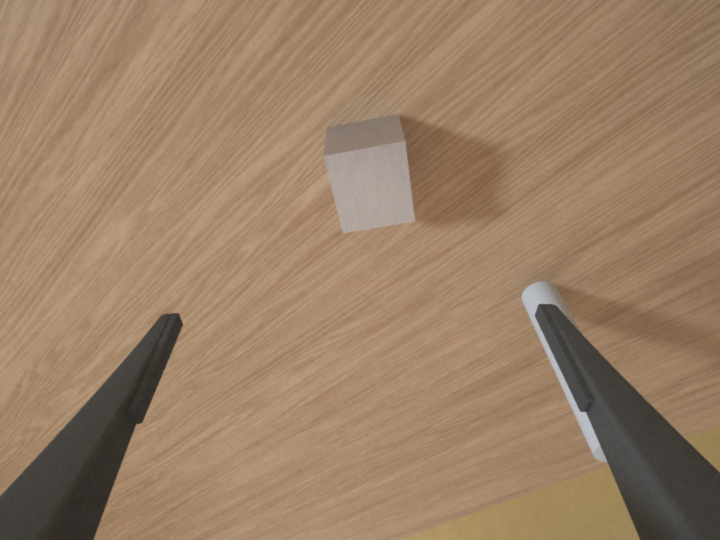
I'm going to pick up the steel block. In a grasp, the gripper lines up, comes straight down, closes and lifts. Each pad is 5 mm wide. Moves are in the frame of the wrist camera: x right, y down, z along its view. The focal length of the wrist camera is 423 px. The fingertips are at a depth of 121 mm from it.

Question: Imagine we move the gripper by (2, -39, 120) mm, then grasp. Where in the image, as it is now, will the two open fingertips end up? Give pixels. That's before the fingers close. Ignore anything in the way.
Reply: (274, 224) and (452, 220)

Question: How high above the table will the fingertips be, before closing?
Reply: 23 mm

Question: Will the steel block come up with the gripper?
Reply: No

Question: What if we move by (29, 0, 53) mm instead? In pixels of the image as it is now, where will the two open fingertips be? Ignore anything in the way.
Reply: (307, 303) and (554, 297)

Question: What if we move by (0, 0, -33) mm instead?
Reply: (113, 336) and (602, 323)
